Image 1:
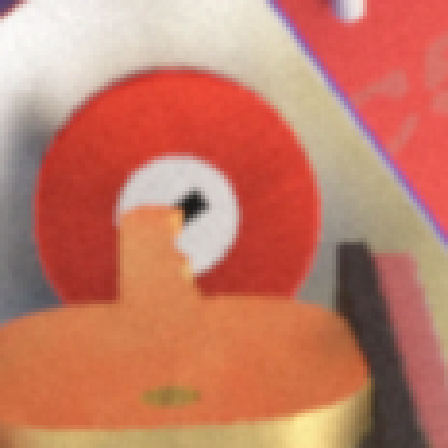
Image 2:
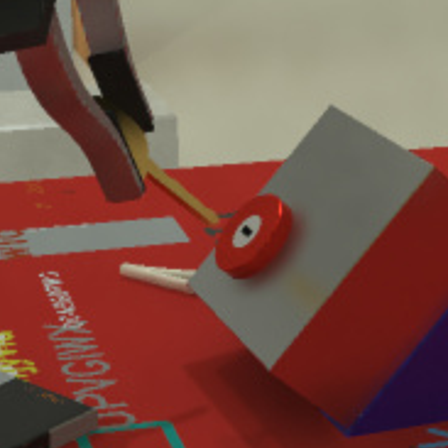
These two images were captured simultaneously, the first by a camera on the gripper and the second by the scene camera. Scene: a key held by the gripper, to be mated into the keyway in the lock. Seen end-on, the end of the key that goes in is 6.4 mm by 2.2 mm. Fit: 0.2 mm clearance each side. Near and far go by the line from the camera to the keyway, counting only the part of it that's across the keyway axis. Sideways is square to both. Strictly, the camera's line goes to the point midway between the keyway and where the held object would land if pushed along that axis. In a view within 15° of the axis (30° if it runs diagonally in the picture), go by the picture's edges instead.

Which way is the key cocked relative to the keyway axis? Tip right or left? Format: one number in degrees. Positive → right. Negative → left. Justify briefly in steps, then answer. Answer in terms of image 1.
Tip at x=152, y=215
50 mm back along its center line: x=169, y=397
If it were straight, that would be at x=183, y=377
The difference has a component of 14.0 px left
At about 14.89 px/mm, that's 14.0 / 14.89 = 0.9 mm
Its back end leans asin(0.9 / 50) = 1° that way, so its tip points right
=> 1
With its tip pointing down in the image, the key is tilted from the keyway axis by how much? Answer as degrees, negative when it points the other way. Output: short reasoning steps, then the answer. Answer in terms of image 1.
Tip at x=152, y=215
50 mm back along its center line: x=169, y=397
If it were straight, that would be at x=183, y=377
The difference has a component of 20.7 px down in the image
At about 14.73 px/mm, that's 20.7 / 14.73 = 1.4 mm
Its back end leans asin(1.4 / 50) = 2° that way, so its tip points up in the image
=> -2
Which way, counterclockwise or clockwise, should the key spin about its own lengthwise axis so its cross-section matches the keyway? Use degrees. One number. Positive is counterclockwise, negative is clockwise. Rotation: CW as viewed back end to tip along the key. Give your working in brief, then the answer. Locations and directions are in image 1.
Across its tip, its midline runs from x=142, y=216 to x=162, y=215
Matched to the keyway, that would run from x=144, y=221 to x=160, y=210
So it's rolled about 33° clockwise
=> 33
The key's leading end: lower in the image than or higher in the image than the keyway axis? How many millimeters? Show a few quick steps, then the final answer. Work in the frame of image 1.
Tip at x=152, y=215, keyway at x=177, y=216
Gap along the axis ≈ 11.1 mm
Pushed straight in, it lands at x=147, y=192
Its miss has a component of 23.5 px up in the image
Scale that way ≈ 9.6 px/mm
Offset = 23.5 / 9.6 = 2.4 mm
=> 2.4 mm higher
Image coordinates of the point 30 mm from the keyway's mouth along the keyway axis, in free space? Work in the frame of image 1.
x=197, y=292
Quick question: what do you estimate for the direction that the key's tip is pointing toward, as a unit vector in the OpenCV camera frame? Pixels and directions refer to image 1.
[0.02, -0.10, 1.00]
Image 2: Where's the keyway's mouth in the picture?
x=246, y=231
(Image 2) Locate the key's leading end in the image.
x=216, y=222
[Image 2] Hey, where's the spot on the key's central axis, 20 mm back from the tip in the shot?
x=173, y=188
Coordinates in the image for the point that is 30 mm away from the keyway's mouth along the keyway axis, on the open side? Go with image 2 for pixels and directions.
x=181, y=179
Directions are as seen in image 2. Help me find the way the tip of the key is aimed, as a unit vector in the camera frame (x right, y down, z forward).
[0.70, 0.53, 0.47]
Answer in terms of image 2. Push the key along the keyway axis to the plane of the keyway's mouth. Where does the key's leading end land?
x=240, y=241
